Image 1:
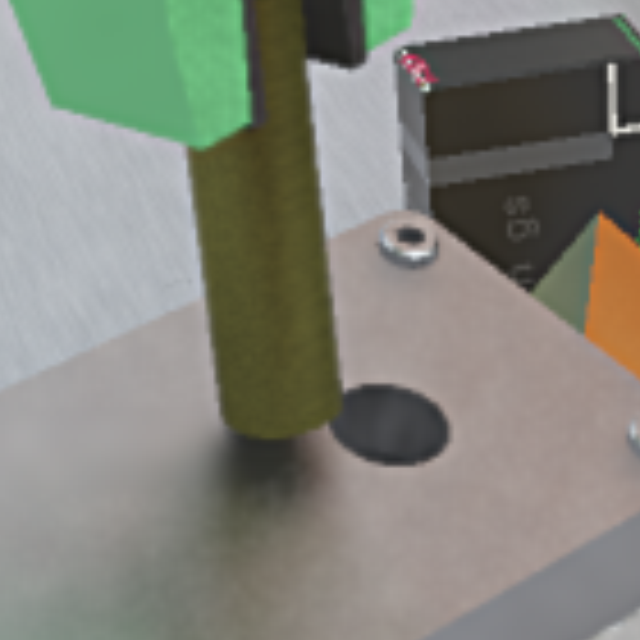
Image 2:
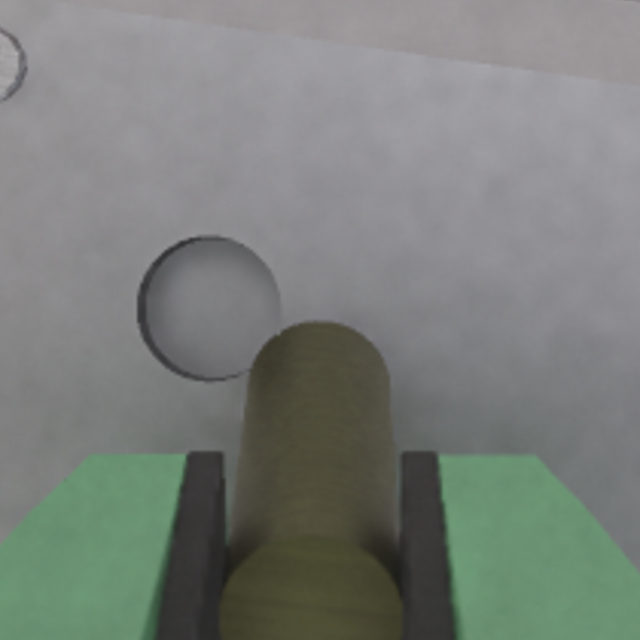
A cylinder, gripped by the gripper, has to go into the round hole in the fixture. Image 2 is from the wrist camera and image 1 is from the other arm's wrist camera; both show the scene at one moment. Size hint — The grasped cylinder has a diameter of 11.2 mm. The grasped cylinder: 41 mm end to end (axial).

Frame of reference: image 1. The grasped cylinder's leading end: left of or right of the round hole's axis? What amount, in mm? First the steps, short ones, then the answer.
Tip at (281, 406), round hole at (389, 424)
Gap along the axis ≈ 3.3 mm
Pushed straight in, it lands at (277, 433)
Its miss has a component of 108.6 px left
Scale that way ≈ 10.94 px/mm
Offset = 108.6 / 10.94 = 9.9 mm
So: Left, 9.9 mm
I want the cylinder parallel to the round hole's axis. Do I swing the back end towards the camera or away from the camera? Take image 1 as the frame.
Towards
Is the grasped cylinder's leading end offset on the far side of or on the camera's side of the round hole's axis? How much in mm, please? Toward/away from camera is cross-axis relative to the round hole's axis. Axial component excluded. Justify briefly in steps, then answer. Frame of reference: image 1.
Tip at (281, 406), round hole at (389, 424)
Gap along the axis ≈ 3.3 mm
Pushed straight in, it lands at (277, 433)
Its miss has a component of 29.7 px towards the camera
Scale that way ≈ 7.12 px/mm
Offset = 29.7 / 7.12 = 4.2 mm
So: Camera's side, 4.2 mm
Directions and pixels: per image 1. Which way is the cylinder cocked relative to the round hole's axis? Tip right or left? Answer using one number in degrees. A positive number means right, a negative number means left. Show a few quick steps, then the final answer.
Tip at (281, 406)
20 mm back along its center line: (258, 208)
If it were straight, that would be at (311, 233)
The difference has a component of 57.6 px left
At about 11.63 px/mm, that's 57.6 / 11.63 = 5.0 mm
Its back end leans asin(5.0 / 20) = 14° that way, so its tip points right
So: 14
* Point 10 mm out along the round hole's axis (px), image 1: (405, 342)
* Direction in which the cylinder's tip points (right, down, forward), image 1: [0.03, 0.83, 0.56]
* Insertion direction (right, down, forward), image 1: [-0.22, 0.70, 0.67]
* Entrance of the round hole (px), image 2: (208, 309)
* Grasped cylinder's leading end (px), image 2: (319, 389)
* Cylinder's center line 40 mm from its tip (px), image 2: (311, 609)
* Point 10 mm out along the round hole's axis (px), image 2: (201, 309)
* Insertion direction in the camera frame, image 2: [0.01, -0.13, 0.99]
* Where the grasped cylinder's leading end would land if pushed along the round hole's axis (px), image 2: (319, 387)
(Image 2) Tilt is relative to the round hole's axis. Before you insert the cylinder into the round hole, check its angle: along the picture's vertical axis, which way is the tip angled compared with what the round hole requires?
Up
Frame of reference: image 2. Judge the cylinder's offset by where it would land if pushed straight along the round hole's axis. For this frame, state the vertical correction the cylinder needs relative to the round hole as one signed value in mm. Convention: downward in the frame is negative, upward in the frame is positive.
+6.2 mm
